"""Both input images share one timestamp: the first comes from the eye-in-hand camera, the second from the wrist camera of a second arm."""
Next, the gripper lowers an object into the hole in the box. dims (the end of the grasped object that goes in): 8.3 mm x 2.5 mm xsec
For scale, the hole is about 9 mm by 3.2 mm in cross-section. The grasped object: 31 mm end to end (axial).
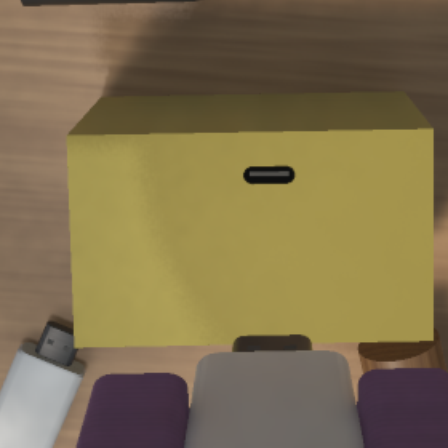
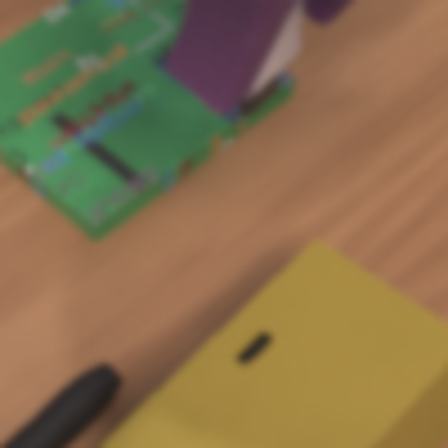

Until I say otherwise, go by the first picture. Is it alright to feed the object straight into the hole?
Yes. It's lined up and straight, so push it straight in.
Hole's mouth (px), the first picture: (269, 175)
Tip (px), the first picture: (272, 345)
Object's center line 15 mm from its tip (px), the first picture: (273, 418)
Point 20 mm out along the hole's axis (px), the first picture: (269, 209)
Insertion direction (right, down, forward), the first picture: [-0.01, -0.10, 0.99]
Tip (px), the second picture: (259, 100)
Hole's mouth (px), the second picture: (254, 348)
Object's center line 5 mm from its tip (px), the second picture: (259, 77)
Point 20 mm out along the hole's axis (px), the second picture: (255, 285)
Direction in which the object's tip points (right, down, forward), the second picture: [-0.01, 0.56, 0.83]
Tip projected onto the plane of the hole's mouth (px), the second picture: (254, 348)
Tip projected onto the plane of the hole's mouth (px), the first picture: (269, 175)
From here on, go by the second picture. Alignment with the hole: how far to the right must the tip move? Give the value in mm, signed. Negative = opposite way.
-0.1
